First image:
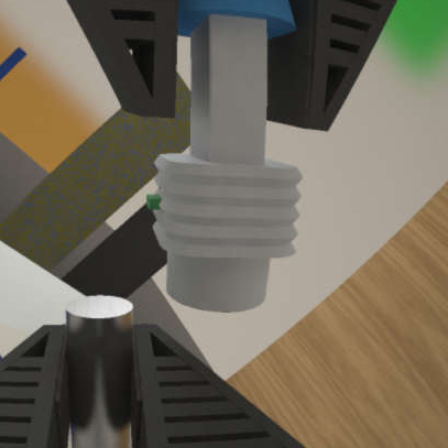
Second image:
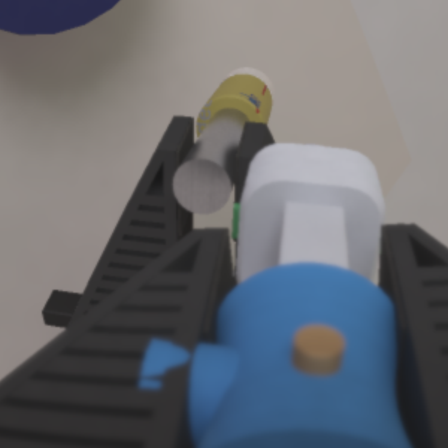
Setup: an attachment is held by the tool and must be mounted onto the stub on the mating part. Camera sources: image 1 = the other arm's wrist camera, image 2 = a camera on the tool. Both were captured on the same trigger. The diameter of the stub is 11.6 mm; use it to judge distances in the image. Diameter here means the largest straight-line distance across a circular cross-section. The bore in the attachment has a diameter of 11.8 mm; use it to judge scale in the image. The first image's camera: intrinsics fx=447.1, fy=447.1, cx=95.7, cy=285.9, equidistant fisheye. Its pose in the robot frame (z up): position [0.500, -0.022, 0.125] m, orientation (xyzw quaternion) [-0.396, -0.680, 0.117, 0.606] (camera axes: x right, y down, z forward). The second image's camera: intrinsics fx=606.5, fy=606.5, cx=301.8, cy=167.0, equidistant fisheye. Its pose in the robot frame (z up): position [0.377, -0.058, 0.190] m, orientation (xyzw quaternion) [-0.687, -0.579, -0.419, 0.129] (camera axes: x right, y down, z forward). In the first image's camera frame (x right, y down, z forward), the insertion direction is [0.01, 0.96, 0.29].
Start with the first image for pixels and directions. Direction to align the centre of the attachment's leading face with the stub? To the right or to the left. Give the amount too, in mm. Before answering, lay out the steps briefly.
Leading end at (215, 292), stub at (99, 306)
Gap along the axis ≈ 1.5 mm
Pushed straight on, it lands at (215, 300)
Its miss has a component of 116.6 px to the right
Scale that way ≈ 5.7 px/mm
Offset = 116.6 / 5.7 = 20.5 mm
Final answer: 20.5 mm left
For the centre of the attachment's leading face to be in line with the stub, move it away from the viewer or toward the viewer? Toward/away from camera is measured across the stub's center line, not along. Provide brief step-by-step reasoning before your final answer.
The first image: leading end at (215, 292), stub at (99, 306)
The second image: leading end at (309, 188), stub at (201, 187)
Let g be the gap along the axis, d the offset away from the first image's camera, and s the offset to the right in the first image
s ≈ 20.5 mm
In the first image it looks 2.1 mm out along the axis: 0.94 g + 0.33 d - 0.05 s = 2.1
In the second image it looks -8.6 mm out along the axis: 0.39 g - 0.89 d - 0.24 s = -8.6
Solving: g = 1.6 mm, d = 4.8 mm
Final answer: toward
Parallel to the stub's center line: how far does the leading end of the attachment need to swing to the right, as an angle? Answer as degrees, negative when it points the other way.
1
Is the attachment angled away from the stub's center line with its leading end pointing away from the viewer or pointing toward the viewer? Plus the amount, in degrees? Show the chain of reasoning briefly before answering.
Leading end at (215, 292)
50 mm back along its center line: (224, 4)
If it were straight, that would be at (219, 10)
The difference has a component of 6.6 px toward the viewer
At about 1.96 px/mm, that's 6.6 / 1.96 = 3.4 mm
Its back end leans asin(3.4 / 50) = 4° that way, so its leading end points away from the viewer
Final answer: 4 deg away
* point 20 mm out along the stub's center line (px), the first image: (97, 188)
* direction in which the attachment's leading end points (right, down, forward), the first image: [0.01, 0.94, 0.35]
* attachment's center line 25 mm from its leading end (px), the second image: (308, 255)
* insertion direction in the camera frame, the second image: [0.01, -0.32, 0.95]
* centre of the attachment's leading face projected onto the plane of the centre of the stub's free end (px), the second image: (309, 185)
